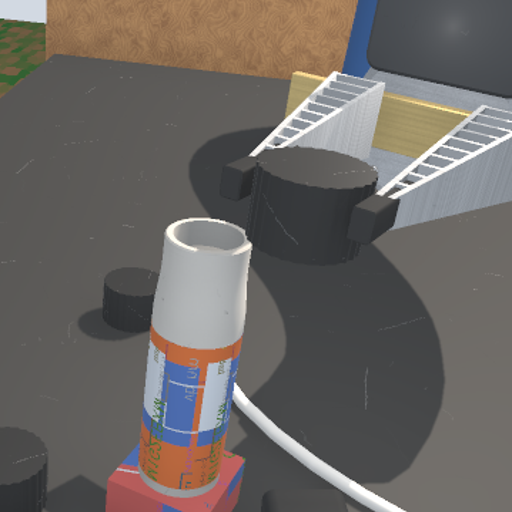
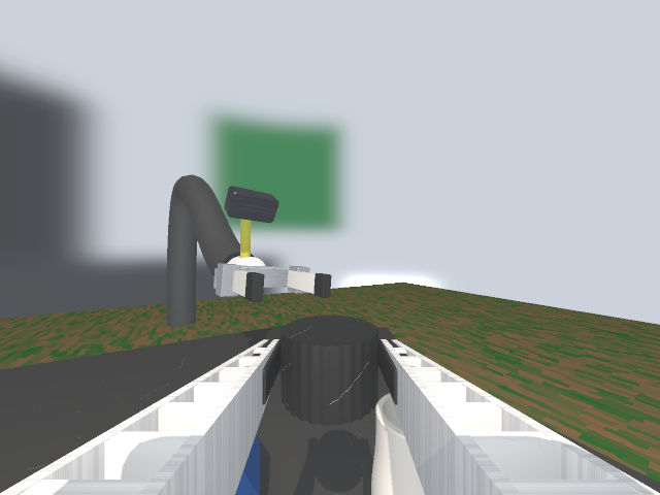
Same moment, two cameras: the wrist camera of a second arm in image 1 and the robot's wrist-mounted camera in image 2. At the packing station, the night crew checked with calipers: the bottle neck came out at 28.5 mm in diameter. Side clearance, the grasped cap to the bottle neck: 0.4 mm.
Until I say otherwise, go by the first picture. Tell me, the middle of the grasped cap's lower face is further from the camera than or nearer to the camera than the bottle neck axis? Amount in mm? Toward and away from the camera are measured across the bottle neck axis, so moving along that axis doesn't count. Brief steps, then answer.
The first picture: lower end at [302, 239], bottle neck at [208, 235]
The second picture: lower end at [329, 391], bottle neck at [414, 412]
Let g be the gap along the axis, d the offset away from the first picture's camera, and s the offset to the right in the first picture
s ≈ 28.8 mm
In the first picture it looks 2.0 mm out along the axis: 0.91 g + 0.41 d - 0.03 s = 2.0
In the second picture it looks 1.0 mm out along the axis: 0.85 g - 0.37 d - 0.38 s = 1.0
Solving: g = 8.7 mm, d = -12.3 mm
=> 12.3 mm nearer
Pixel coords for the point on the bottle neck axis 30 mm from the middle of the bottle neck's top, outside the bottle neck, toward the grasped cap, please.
[220, 145]
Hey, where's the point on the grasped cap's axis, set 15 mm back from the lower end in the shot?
[311, 193]
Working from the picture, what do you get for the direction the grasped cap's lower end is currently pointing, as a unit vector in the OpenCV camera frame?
[-0.07, 0.86, 0.51]
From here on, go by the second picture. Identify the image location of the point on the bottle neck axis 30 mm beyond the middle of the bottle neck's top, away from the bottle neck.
[414, 330]
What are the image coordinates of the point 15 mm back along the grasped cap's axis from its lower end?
[329, 350]
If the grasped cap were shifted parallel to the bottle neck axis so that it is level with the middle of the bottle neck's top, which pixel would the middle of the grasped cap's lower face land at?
[329, 415]
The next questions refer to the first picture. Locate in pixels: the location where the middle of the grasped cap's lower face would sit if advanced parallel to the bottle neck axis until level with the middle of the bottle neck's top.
[297, 265]
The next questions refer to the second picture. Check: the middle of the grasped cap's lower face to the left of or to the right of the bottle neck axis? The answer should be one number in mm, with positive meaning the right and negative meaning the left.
-30.7
